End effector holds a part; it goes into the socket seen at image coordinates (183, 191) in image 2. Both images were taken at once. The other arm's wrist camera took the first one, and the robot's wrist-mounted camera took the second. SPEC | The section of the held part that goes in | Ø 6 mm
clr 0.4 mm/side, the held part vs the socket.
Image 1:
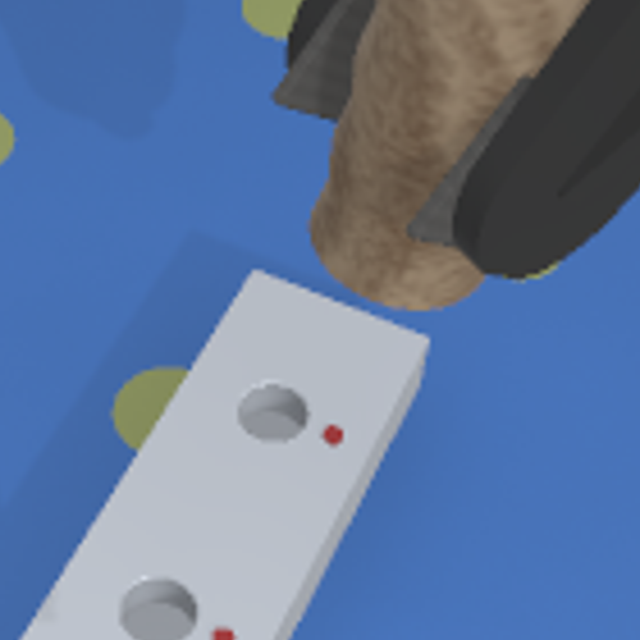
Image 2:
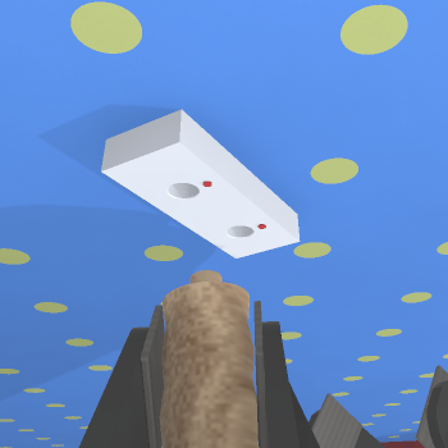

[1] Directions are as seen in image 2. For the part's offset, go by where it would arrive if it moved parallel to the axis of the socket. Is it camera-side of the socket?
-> Yes.
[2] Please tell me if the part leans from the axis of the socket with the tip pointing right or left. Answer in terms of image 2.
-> left
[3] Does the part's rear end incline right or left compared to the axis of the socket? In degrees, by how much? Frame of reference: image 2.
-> right, 3°
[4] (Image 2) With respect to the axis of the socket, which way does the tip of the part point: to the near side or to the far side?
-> far side
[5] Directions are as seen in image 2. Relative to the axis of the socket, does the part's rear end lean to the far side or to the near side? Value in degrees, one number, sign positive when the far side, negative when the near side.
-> -6
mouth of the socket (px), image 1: [273, 411]
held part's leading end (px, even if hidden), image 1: [388, 274]
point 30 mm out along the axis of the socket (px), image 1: [294, 204]
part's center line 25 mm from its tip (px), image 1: [460, 63]
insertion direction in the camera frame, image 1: [-0.04, 0.64, 0.76]
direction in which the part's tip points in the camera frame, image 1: [-0.15, 0.64, 0.75]
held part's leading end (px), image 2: [205, 277]
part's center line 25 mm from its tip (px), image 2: [210, 422]
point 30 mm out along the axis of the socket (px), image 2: [176, 328]
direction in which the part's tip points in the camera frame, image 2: [-0.10, -0.75, 0.65]
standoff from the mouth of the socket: 23 mm
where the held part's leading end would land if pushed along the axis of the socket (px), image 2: [208, 175]
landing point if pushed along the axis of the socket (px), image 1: [362, 423]
